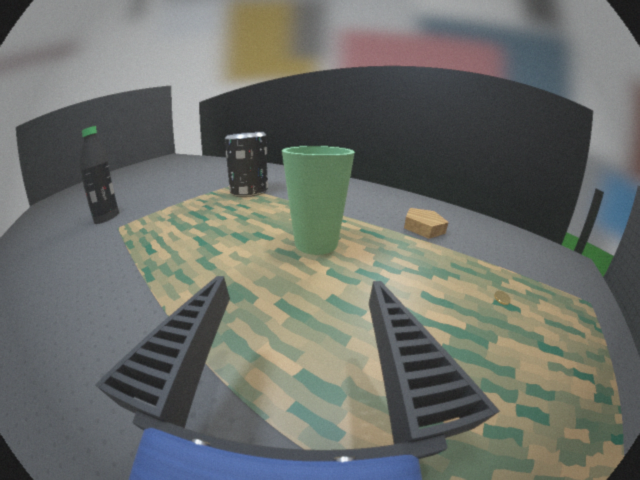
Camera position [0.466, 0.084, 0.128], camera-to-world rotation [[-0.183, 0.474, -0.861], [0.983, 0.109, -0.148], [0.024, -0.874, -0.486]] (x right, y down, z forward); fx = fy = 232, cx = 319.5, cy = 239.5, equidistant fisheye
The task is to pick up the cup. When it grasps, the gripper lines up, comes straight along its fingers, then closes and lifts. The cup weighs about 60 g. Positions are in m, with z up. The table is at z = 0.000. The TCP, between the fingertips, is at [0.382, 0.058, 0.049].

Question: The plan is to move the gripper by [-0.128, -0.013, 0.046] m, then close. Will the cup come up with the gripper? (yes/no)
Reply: yes

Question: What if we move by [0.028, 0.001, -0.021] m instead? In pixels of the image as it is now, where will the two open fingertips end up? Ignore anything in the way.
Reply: [215, 352] and [364, 361]

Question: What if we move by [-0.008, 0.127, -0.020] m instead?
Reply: [452, 331] and [529, 316]

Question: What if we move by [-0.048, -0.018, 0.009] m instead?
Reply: [236, 230] and [345, 232]
